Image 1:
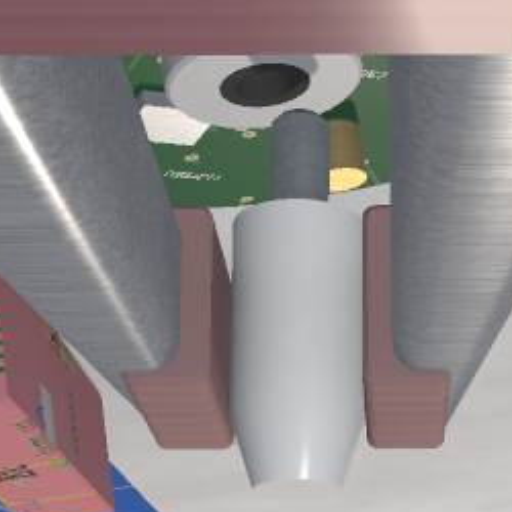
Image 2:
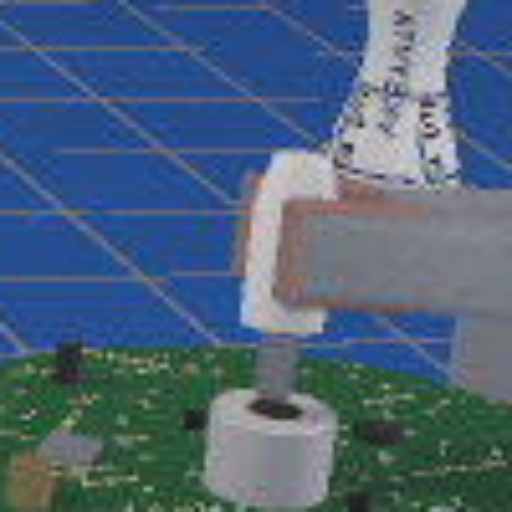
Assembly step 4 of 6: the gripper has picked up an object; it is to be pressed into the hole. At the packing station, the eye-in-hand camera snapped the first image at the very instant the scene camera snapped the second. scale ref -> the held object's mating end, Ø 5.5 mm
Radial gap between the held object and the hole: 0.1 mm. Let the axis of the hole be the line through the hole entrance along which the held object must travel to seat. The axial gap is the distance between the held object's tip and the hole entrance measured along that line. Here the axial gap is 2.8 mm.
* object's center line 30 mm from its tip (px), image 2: [297, 197]
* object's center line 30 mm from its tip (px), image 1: [297, 423]
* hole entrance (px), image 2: [275, 409]

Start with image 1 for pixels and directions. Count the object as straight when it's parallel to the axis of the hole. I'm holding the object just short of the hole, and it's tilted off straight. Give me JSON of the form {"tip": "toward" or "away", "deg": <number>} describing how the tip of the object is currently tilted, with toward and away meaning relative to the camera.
{"tip": "away", "deg": 2}

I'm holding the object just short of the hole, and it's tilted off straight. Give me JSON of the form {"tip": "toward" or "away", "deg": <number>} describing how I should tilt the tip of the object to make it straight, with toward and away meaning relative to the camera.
{"tip": "toward", "deg": 2}
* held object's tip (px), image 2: [271, 398]

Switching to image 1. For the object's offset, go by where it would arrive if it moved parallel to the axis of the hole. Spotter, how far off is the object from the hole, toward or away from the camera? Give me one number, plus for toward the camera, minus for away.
-2 mm

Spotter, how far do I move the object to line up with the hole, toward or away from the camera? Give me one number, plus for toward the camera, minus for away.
+2 mm
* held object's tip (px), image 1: [300, 118]
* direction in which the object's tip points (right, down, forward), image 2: [-0.13, 0.99, 0.03]
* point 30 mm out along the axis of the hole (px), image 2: [302, 217]
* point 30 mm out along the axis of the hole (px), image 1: [307, 392]

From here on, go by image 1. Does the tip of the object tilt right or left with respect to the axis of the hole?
right

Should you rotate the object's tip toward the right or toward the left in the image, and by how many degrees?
Toward the left, 8°
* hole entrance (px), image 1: [265, 85]
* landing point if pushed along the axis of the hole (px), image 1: [296, 90]
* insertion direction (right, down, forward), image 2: [-0.14, 0.97, 0.17]
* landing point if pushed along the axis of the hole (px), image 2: [269, 416]
